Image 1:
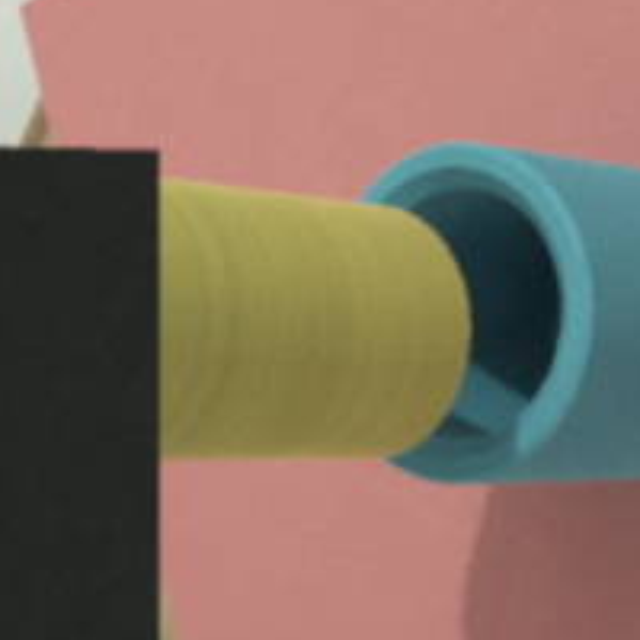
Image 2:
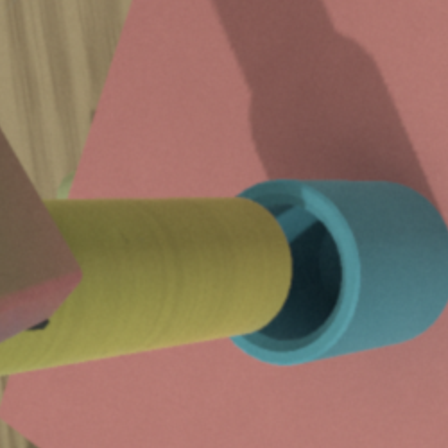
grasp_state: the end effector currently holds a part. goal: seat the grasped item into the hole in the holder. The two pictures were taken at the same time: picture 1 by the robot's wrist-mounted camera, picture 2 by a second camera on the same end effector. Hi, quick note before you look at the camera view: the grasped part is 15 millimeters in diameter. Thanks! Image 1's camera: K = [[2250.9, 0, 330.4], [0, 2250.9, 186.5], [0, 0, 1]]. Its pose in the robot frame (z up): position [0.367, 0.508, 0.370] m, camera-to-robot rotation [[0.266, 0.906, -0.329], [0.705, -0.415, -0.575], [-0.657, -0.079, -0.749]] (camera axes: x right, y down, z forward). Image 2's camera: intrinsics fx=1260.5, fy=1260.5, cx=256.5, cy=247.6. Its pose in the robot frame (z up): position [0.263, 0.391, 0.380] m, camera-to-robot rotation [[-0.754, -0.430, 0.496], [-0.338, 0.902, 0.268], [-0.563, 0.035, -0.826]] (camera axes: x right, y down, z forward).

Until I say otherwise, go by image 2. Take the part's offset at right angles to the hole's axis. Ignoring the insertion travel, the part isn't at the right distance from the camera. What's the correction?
Bring it closer to the camera.
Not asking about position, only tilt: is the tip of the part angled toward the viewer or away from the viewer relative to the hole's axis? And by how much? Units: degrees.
Away, 0.2°
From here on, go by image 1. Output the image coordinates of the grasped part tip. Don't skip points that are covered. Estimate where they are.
(369, 332)
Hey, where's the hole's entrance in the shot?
(446, 312)
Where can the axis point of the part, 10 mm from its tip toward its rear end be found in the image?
(253, 325)
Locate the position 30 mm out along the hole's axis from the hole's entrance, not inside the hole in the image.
(86, 290)
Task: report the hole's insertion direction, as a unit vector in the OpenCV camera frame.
[0.66, 0.08, 0.75]
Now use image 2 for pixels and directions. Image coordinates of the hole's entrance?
(277, 272)
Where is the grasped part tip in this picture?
(233, 265)
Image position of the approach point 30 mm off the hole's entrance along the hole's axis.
(100, 289)
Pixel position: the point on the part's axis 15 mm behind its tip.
(145, 273)
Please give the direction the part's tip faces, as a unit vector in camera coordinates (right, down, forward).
[0.56, -0.04, 0.83]
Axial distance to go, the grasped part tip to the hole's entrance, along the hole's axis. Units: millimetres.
7.3 mm
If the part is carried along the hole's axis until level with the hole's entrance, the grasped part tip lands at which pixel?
(270, 262)
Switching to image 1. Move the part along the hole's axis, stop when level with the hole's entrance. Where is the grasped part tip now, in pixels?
(445, 335)
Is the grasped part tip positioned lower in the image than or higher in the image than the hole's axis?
Lower
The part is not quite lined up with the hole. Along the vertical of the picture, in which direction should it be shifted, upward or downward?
Upward
